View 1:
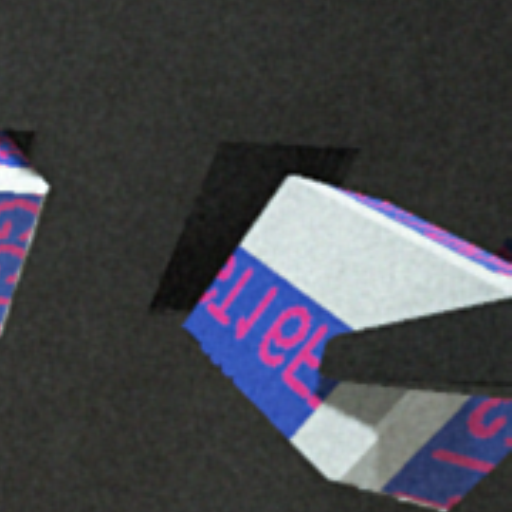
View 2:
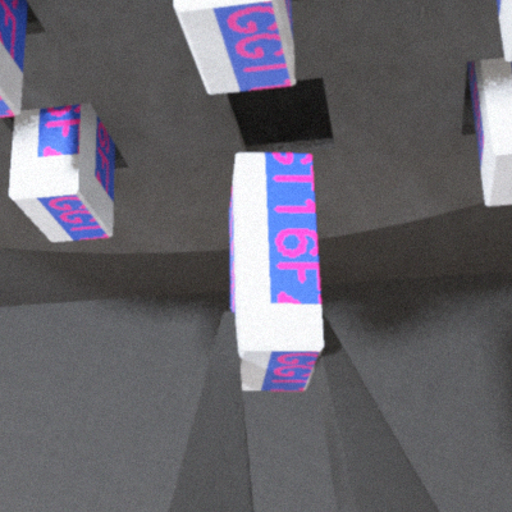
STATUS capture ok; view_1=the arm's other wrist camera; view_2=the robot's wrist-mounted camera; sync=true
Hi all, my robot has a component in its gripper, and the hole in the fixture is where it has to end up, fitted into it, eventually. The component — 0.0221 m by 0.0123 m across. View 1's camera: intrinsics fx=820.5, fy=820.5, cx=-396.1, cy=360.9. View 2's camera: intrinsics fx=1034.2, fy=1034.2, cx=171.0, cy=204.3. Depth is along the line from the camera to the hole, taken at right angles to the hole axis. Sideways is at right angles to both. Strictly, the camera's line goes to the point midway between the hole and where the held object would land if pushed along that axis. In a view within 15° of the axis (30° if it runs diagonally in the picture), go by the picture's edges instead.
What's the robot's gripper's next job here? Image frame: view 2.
Swing the component's rear end 3.4° away from the viewer, pivoting on its tip. Roll it 12.6° anticlockwise, as seen from its rear end. Move the component 2.8 mm to the right. Then guide it straight in.
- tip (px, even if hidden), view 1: (276, 267)
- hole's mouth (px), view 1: (245, 237)
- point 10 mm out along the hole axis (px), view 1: (282, 269)
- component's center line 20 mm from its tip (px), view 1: (378, 341)
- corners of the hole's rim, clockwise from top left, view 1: (220, 141), (361, 148), (268, 323), (146, 313)
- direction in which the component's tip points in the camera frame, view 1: [0.15, -0.50, 0.85]
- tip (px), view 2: (268, 182)
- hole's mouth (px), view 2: (281, 119)
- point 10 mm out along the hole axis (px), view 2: (283, 170)
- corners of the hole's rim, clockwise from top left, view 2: (221, 88), (322, 77), (335, 147), (245, 156)
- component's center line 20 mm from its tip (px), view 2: (272, 290)
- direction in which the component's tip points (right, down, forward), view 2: [0.01, -0.90, 0.45]
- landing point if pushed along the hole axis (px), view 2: (265, 117)
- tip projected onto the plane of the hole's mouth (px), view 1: (229, 226)
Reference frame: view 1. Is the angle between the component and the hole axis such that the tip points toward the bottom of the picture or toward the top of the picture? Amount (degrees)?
down, 3.0°
